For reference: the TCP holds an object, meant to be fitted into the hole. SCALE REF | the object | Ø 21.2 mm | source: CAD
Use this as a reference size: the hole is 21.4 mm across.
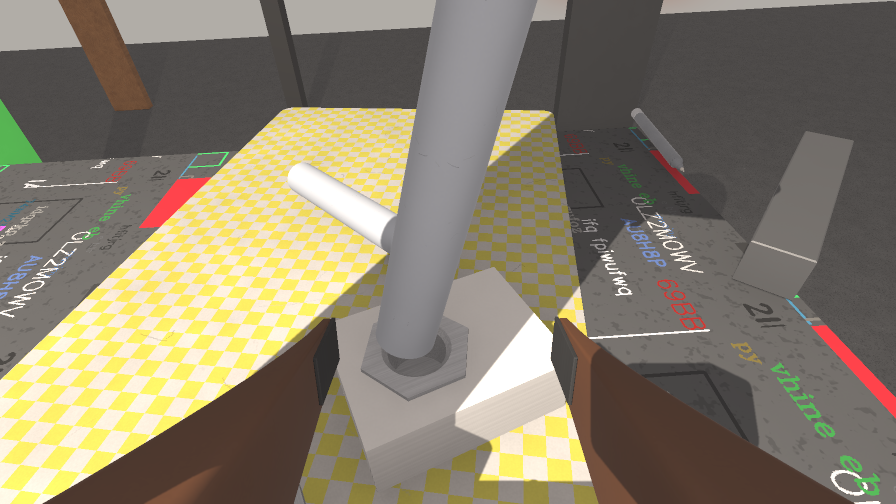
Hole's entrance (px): (416, 347)
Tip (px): (405, 335)
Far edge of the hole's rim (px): (413, 325)
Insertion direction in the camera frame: [0.04, 0.77, 0.64]
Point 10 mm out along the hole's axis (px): (414, 328)
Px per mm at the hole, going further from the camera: 2.2
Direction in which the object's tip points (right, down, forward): [-0.21, 0.78, 0.59]
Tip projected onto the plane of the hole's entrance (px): (406, 346)

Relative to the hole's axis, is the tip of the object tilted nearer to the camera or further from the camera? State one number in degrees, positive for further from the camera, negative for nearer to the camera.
-1
